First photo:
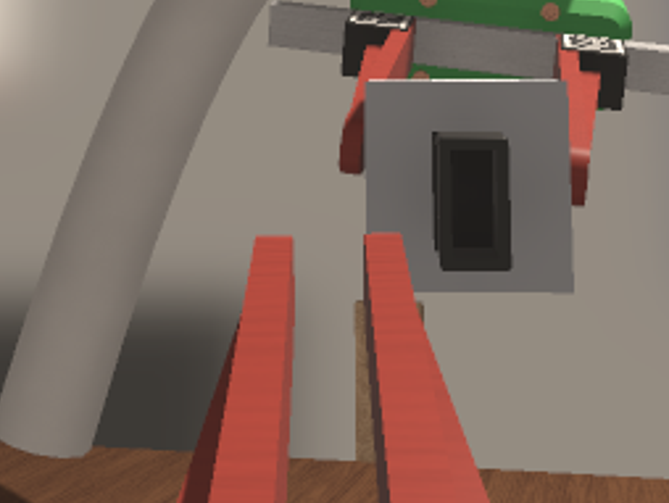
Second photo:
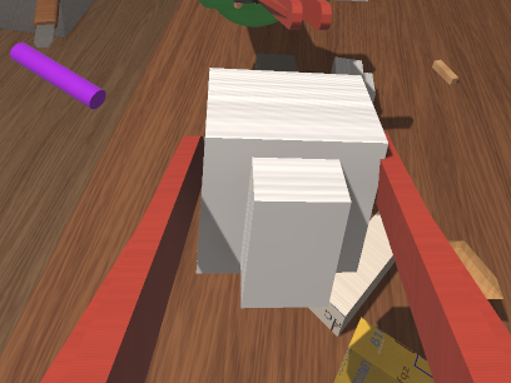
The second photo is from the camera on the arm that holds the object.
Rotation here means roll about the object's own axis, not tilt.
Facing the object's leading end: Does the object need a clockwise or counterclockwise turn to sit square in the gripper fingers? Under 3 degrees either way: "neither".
clockwise
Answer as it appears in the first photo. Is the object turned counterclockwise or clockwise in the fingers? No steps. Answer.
counterclockwise
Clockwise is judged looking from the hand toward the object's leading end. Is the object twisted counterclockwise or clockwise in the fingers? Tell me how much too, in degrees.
clockwise, 7 degrees
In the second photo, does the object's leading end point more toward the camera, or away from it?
away
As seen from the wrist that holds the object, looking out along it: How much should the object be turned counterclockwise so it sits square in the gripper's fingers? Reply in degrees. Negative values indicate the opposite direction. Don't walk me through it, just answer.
7
